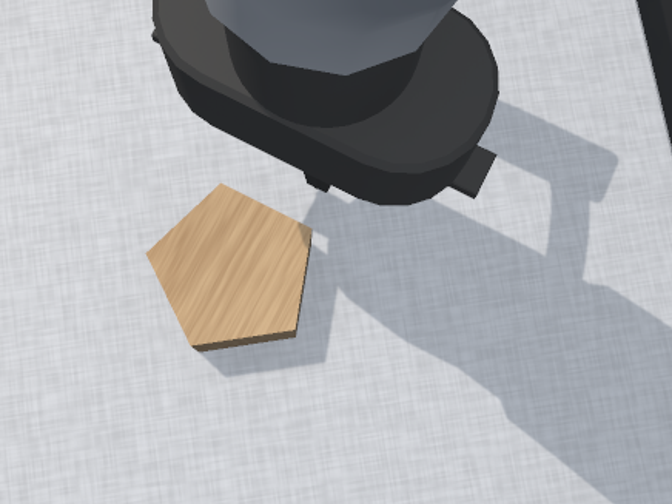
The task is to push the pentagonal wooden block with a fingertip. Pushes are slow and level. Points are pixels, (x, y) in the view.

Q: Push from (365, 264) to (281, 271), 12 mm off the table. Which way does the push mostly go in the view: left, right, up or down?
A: left

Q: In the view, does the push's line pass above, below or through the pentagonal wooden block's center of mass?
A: Through it

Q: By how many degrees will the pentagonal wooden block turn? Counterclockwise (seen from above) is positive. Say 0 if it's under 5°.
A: 0
